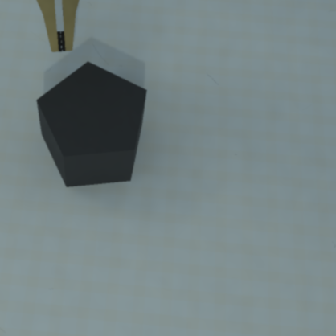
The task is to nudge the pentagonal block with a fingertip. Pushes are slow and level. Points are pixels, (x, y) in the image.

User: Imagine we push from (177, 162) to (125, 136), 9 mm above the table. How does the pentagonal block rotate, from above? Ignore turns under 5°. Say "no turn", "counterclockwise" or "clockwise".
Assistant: counterclockwise
